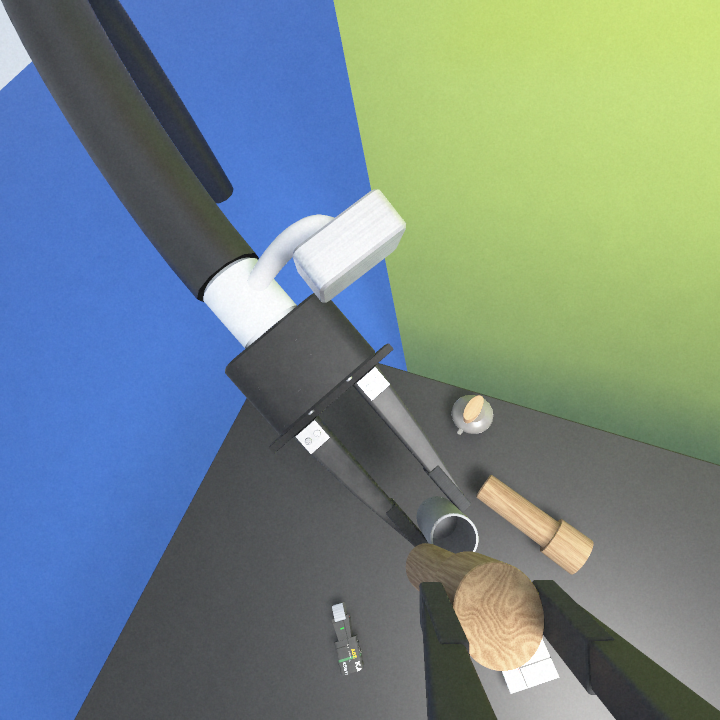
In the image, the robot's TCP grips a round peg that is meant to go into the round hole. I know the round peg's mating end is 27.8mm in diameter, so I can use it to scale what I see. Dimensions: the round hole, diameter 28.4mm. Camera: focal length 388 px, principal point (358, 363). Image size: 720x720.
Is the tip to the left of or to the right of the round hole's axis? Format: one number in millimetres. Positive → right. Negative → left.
-19.1
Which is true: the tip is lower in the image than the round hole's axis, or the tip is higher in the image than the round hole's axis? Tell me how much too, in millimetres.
lower, 15.7 mm
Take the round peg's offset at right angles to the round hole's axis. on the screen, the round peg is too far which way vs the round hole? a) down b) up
a
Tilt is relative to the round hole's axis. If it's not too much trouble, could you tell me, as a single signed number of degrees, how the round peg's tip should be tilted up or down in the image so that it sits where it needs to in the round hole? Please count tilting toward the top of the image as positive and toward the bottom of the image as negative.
+12°
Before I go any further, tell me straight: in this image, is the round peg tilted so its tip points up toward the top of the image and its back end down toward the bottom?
No
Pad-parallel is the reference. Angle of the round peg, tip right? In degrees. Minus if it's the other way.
-6
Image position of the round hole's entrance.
(454, 538)
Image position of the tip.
(426, 567)
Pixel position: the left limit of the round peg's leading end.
(407, 567)
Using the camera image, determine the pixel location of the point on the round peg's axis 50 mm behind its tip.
(453, 584)
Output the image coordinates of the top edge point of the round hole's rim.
(453, 515)
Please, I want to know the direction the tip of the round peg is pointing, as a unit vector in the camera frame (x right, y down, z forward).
[-0.11, 0.32, 0.94]
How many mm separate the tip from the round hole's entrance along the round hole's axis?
4.0 mm
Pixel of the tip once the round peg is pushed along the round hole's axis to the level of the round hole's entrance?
(425, 564)
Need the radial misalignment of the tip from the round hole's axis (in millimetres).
24.7 mm
